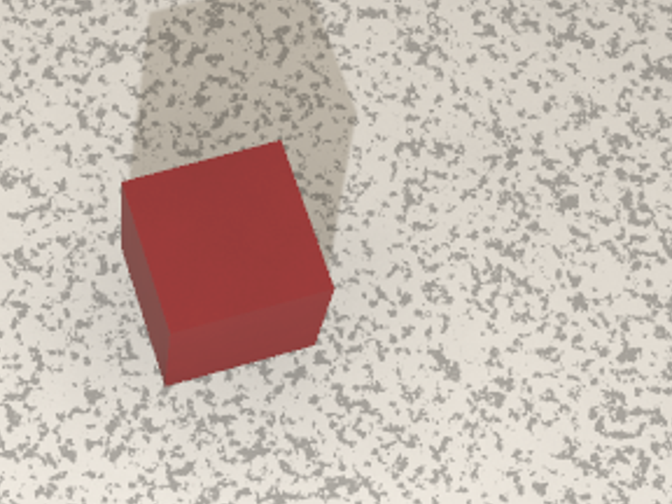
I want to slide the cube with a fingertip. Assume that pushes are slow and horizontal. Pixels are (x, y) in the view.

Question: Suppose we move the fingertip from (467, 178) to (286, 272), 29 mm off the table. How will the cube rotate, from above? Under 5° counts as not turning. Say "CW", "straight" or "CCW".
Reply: CW

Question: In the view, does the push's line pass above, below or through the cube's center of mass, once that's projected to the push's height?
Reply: Below it

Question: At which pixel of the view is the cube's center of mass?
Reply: (221, 266)
